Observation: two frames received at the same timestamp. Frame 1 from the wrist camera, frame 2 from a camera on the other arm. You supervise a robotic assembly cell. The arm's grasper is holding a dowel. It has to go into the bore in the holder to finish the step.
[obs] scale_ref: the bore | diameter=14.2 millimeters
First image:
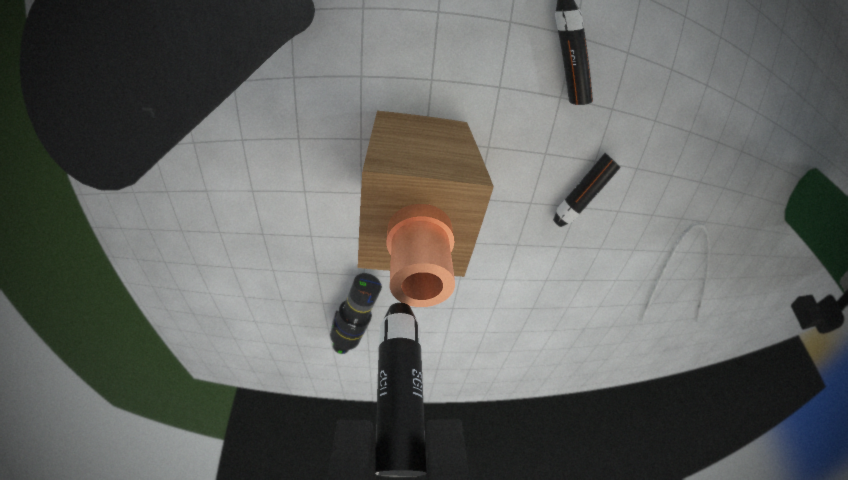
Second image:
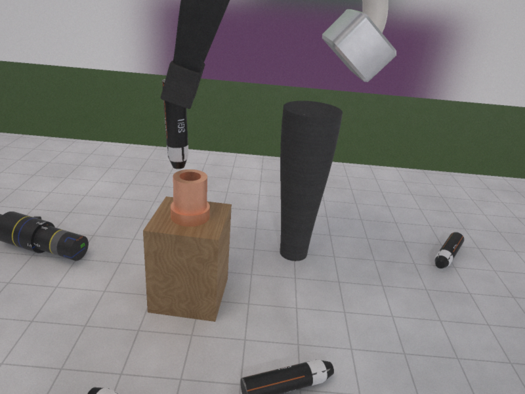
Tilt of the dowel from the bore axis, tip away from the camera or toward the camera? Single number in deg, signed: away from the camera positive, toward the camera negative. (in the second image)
0
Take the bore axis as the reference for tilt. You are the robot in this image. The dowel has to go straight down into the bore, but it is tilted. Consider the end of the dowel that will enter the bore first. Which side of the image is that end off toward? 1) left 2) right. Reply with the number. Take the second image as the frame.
2
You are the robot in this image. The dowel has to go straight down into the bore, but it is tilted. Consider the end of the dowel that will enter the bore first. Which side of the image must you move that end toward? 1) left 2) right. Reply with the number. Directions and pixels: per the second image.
1
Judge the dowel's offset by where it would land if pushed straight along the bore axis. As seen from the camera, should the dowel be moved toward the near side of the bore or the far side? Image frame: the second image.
near
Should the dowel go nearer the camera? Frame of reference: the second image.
Yes
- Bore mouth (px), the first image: (422, 286)
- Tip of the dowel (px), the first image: (399, 309)
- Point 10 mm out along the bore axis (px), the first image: (423, 309)
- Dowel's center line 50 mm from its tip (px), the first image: (400, 450)
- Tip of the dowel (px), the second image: (178, 166)
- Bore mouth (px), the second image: (190, 176)
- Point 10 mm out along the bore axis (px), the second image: (190, 162)
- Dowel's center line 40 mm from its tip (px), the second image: (175, 107)
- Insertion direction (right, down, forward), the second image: [-0.08, 0.88, 0.46]
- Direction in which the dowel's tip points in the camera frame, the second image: [-0.04, 0.88, 0.47]
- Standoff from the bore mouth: 3 mm
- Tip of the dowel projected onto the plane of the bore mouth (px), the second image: (178, 170)
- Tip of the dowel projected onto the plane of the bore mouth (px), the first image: (400, 303)
